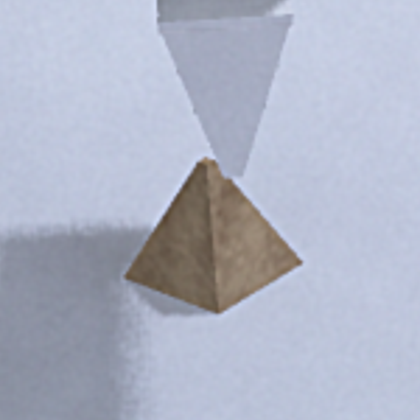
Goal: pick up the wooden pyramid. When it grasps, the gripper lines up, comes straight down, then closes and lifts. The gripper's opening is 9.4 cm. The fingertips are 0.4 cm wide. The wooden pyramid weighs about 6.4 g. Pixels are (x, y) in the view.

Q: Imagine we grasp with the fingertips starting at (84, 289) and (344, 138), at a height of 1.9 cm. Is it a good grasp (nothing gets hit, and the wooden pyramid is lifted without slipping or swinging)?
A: Yes.
